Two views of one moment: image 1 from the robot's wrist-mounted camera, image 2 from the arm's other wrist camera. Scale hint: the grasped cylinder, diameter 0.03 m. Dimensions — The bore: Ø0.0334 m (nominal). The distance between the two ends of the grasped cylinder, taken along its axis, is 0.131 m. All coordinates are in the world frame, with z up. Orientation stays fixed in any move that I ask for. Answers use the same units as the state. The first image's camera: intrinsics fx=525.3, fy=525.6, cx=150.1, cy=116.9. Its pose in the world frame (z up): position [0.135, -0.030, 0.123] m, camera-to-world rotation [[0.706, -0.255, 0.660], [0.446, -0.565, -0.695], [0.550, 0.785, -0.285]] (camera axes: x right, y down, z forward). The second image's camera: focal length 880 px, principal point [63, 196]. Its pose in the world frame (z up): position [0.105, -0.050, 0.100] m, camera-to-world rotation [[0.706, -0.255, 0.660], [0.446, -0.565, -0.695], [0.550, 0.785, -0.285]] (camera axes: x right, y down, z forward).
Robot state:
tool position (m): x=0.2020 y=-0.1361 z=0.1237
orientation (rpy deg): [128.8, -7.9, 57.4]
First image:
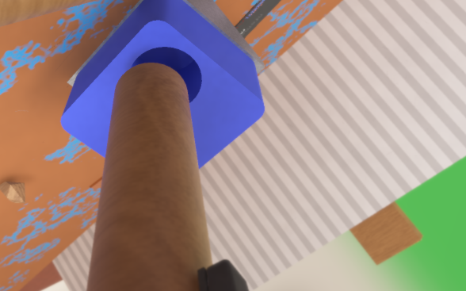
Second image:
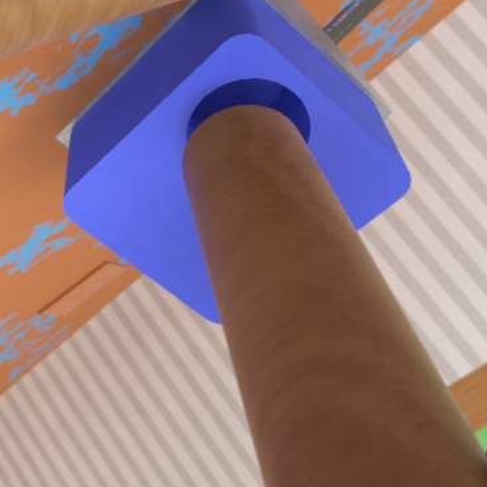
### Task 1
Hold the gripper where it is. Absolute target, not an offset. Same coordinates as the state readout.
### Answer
x=0.2020 y=-0.1361 z=0.1237

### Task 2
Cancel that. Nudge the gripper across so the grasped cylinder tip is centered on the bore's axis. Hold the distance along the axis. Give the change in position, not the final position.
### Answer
x=0.0043 y=-0.0035 z=0.0062
